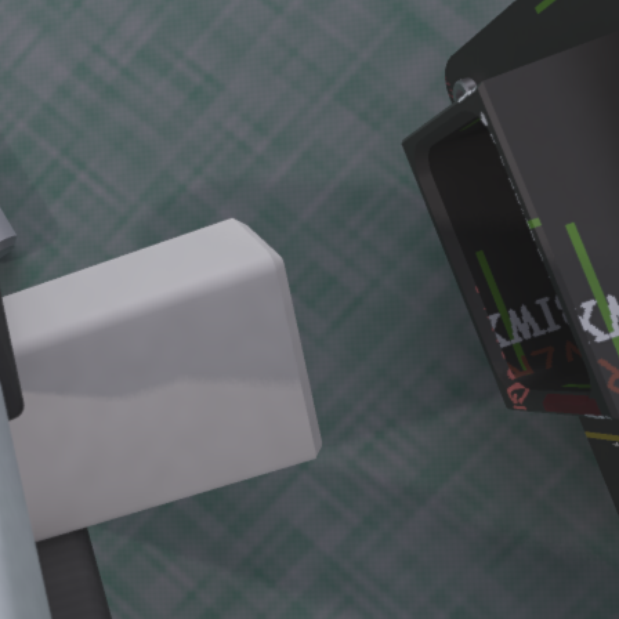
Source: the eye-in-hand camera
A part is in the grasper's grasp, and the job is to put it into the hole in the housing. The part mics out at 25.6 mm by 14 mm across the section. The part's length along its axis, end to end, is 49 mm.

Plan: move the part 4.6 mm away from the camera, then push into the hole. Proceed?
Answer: No. That move goes the wrong way. Twist the part 29° counterclockwise, as seen from its back end. Shift the part 4.6 mm towards the camera. Then push it straight in.
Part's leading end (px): (283,334)
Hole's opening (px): (493,263)
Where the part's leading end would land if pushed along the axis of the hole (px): (474,269)
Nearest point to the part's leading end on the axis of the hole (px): (292,331)
